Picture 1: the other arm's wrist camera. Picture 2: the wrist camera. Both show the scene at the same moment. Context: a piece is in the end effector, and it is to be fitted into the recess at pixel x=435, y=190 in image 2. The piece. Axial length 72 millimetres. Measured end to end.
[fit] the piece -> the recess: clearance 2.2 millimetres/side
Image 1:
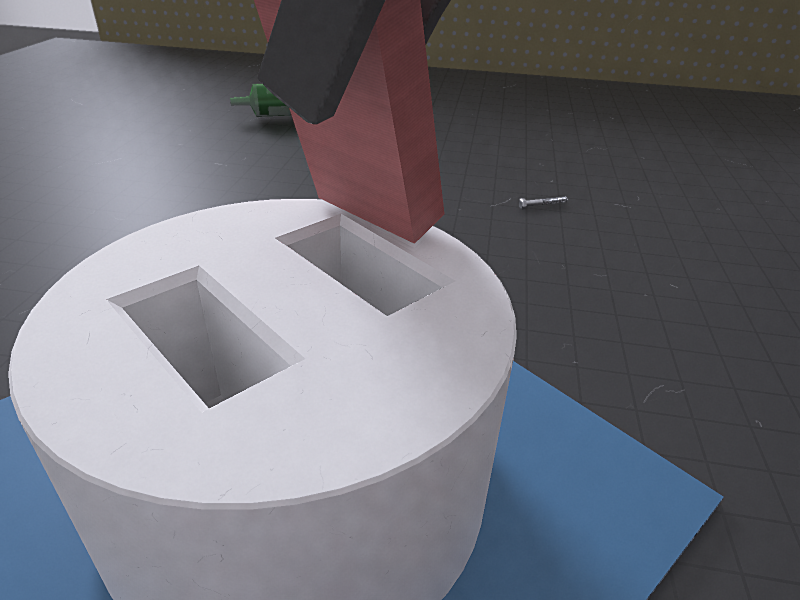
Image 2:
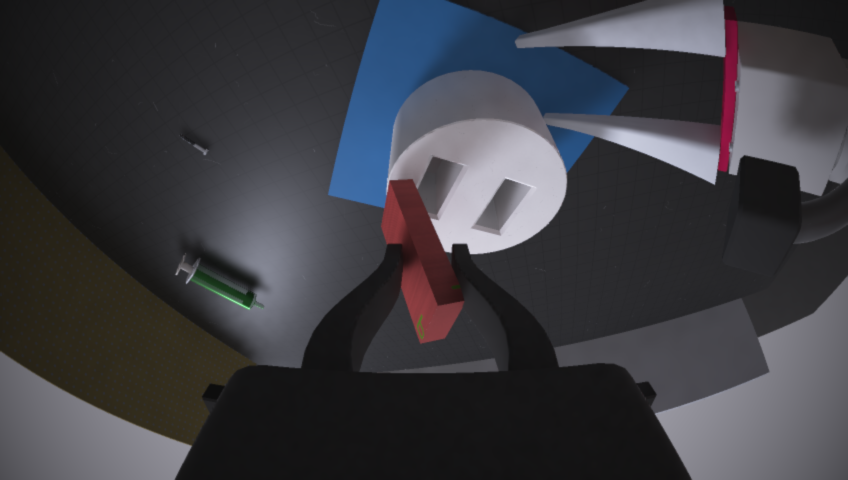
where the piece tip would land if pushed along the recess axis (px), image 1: [379, 216]
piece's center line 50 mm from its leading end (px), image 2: [425, 280]
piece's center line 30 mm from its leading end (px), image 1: [356, 103]
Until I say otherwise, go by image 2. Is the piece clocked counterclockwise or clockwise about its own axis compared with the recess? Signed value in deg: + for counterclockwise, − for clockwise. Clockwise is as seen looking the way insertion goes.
7.4
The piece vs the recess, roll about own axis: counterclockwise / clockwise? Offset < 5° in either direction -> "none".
counterclockwise
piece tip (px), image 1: [379, 205]
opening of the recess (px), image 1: [360, 258]
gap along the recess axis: 3.1 mm
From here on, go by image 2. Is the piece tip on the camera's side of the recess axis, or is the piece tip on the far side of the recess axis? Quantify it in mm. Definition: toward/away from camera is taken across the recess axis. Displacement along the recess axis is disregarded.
far side, 7.5 mm
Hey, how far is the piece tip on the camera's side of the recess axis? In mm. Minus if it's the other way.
-7.5
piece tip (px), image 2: [396, 203]
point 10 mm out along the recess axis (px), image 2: [435, 203]
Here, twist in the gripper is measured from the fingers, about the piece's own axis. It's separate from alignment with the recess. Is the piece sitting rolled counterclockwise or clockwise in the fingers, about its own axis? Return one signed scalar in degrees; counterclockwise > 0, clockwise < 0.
-12.3
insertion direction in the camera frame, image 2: [0.00, -0.77, 0.64]
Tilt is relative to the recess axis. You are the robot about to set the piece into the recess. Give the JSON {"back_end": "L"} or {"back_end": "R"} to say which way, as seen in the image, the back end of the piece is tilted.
{"back_end": "R"}
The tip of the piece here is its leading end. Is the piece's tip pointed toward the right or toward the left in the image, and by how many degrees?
Toward the left, 17.8°
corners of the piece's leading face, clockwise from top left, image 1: [318, 198], [348, 172], [444, 214], [414, 243]
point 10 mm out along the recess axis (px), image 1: [360, 220]
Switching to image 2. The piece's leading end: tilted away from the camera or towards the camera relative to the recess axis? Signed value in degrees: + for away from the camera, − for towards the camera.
-1.4
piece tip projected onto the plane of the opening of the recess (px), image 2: [396, 199]
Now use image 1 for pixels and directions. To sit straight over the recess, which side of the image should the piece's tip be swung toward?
Left
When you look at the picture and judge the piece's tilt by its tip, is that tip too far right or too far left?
The tip is too far right.
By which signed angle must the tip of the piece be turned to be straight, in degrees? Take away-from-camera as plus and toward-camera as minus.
-14.5°
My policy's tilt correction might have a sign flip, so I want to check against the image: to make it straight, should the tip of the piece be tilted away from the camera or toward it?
The tip should be tilted toward the camera.
